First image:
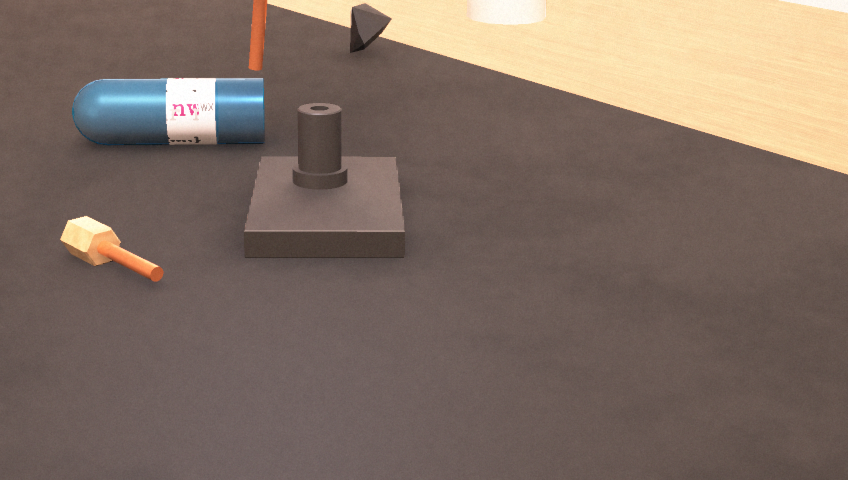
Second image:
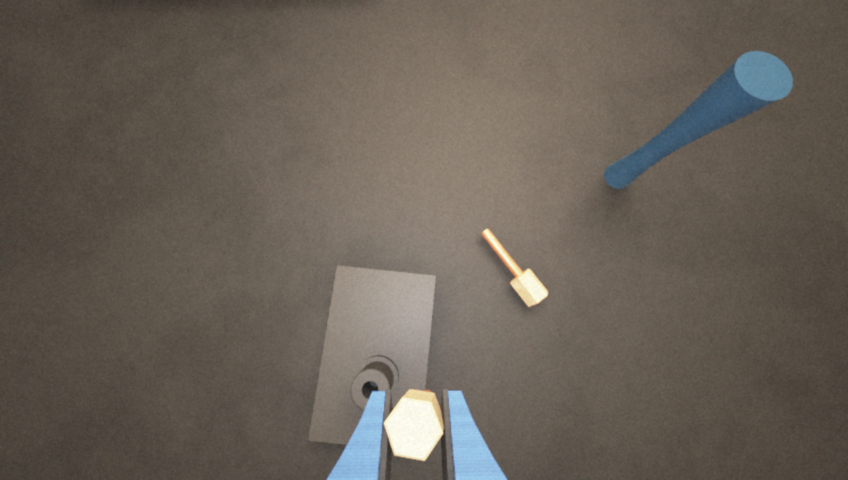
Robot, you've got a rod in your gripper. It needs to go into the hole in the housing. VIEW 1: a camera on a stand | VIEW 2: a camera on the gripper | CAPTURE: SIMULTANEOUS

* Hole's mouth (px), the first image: [319, 108]
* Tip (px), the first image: [255, 68]
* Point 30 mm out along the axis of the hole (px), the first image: [318, 19]
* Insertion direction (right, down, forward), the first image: [-0.02, 0.93, 0.36]
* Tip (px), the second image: [426, 397]
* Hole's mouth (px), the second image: [370, 389]
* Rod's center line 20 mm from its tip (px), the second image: [422, 408]
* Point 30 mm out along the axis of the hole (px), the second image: [354, 414]
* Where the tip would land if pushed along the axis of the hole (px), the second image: [425, 387]
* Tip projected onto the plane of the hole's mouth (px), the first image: [256, 109]

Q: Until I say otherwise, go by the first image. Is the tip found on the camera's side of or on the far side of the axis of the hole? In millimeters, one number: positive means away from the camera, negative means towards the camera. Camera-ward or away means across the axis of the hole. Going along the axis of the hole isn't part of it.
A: -1.7

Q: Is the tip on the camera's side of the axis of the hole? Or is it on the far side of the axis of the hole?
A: Camera's side

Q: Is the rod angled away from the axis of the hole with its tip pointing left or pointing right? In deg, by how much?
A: 6 degrees left

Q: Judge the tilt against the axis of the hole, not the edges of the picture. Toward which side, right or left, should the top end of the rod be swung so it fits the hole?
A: left

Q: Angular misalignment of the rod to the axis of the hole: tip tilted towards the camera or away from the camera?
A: Away

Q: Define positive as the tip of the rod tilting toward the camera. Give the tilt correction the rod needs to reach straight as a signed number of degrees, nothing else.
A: 5

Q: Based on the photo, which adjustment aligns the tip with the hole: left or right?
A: Right

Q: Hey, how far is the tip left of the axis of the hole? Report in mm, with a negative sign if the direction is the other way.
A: 20.9
